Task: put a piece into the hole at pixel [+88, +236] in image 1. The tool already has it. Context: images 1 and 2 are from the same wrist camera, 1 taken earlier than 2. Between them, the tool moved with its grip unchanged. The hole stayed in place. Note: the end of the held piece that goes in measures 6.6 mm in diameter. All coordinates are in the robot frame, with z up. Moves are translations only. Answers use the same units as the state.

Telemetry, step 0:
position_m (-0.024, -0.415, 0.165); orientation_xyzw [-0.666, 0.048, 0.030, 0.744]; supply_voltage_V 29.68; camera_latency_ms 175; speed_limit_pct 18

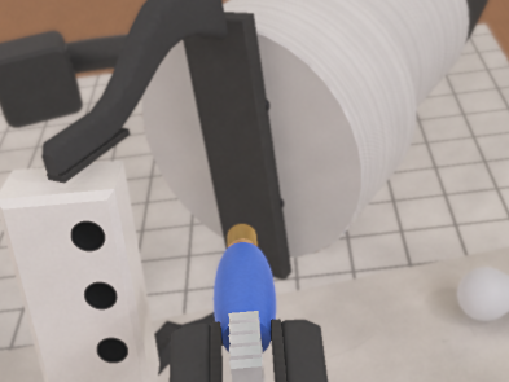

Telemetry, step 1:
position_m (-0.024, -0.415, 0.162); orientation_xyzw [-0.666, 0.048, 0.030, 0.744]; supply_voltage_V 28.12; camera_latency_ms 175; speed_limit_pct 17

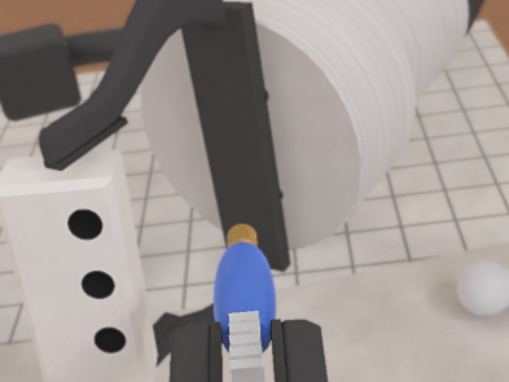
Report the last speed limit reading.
17%
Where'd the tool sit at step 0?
(-0.024, -0.415, 0.165)
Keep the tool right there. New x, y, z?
(-0.024, -0.415, 0.162)
